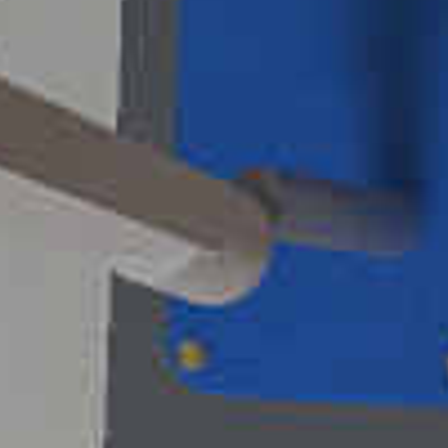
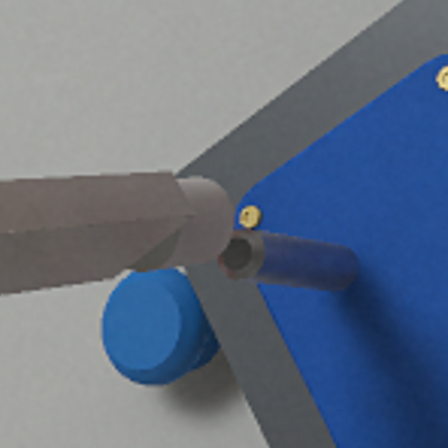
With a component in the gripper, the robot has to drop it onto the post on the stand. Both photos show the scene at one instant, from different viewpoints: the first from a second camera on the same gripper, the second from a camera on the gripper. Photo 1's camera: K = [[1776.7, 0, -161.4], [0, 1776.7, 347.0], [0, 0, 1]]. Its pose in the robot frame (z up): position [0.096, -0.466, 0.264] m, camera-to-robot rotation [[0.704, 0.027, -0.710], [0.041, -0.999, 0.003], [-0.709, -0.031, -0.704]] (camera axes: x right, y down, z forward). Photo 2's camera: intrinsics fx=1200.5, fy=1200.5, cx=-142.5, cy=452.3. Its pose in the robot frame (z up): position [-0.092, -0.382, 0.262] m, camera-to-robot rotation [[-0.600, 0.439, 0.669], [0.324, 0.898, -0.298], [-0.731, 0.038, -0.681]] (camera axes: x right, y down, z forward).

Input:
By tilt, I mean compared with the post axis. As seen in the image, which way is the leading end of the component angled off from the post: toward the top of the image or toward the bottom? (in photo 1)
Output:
bottom
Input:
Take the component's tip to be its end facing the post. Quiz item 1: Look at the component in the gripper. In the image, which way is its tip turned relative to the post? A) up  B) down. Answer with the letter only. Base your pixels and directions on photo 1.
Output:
B
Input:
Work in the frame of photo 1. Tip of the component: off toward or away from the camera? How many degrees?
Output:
Away, 4°
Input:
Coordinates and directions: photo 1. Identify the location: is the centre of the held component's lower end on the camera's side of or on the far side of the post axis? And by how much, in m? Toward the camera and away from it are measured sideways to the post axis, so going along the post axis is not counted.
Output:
0.0013 m to the camera's side
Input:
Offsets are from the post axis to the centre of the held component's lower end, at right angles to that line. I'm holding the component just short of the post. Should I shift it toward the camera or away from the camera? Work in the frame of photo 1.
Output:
I should shift it away from the camera.
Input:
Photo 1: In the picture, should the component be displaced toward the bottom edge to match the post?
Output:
No
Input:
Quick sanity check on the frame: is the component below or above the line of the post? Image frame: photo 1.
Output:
Below
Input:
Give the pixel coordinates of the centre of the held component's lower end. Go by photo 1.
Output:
(218, 247)
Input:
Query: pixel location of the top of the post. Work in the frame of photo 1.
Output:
(247, 200)
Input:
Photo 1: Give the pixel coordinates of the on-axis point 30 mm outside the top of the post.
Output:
(86, 174)
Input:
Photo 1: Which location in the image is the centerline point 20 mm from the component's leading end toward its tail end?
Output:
(126, 210)
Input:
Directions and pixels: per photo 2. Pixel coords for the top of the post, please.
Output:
(236, 253)
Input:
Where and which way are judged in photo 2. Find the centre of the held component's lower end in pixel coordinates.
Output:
(197, 221)
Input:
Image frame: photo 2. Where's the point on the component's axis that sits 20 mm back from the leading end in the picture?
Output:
(120, 229)
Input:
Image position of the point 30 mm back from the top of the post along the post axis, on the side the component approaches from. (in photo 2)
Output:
(125, 237)
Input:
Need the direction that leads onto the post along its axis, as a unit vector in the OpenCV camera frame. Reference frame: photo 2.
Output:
[0.73, -0.04, 0.68]
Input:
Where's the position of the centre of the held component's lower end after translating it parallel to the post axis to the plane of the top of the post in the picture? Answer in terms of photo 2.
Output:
(218, 224)
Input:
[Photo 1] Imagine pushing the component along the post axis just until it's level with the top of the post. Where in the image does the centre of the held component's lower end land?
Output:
(249, 251)
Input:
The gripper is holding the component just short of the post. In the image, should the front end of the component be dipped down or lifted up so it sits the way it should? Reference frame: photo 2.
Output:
down
